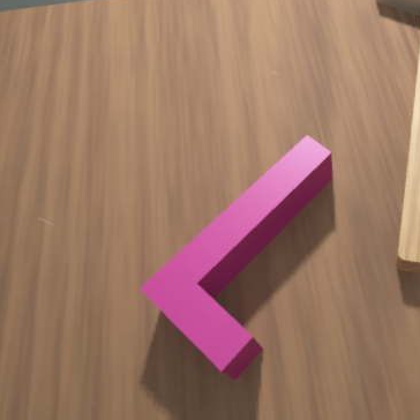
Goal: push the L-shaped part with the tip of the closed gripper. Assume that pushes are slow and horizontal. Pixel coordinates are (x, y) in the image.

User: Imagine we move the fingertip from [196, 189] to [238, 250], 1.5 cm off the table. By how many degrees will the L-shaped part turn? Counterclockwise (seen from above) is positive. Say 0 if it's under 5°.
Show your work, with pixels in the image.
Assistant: In the image, it goes mostly down.
The center of mass is at [242, 250].
The push's line passes through the center of mass.
Pushing down, through the center of mass, slides it with almost no turn.
Answer: 0
